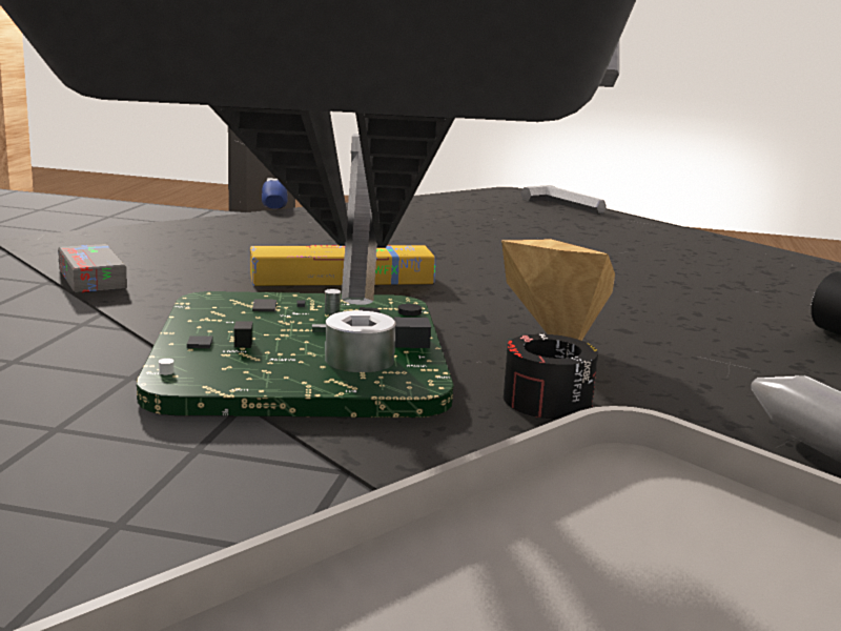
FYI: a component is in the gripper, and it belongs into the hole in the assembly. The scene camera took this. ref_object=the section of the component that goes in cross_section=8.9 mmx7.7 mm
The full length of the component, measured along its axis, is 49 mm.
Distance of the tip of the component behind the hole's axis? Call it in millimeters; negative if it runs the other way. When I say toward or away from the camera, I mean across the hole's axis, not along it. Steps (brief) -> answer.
Lower end at [357, 302], hole at [361, 320]
Gap along the axis ≈ 5.8 mm
Pushed straight in, it lands at [356, 322]
Its miss has a component of 1.4 px toward the viewer
Scale that way ≈ 1.1 px/mm
Offset = 1.4 / 1.1 = 1.3 mm
Final answer: -1.3

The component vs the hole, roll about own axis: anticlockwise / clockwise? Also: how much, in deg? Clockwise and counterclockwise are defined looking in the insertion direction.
Clockwise, 6°

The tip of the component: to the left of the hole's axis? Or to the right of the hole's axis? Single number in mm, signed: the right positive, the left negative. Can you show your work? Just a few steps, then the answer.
Lower end at [357, 302], hole at [361, 320]
Gap along the axis ≈ 5.8 mm
Pushed straight in, it lands at [356, 322]
Its miss has a component of 4.5 px to the left
Scale that way ≈ 3.59 px/mm
Offset = 4.5 / 3.59 = 1.3 mm
Final answer: -1.3

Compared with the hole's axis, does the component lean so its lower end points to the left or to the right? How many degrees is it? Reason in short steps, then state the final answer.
Lower end at [357, 302]
30 mm back along its center line: [364, 197]
If it were straight, that would be at [360, 194]
The difference has a component of 3.9 px to the right
At about 3.64 px/mm, that's 3.9 / 3.64 = 1.1 mm
Its upper end leans asin(1.1 / 30) = 2° that way, so its lower end points to the left
Final answer: Left, 2°

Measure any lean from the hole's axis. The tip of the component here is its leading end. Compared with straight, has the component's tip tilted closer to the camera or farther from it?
Closer to the camera.

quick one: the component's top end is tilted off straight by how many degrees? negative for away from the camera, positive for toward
-27°
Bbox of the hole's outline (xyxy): [345, 316, 377, 325]
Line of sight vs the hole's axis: 72°
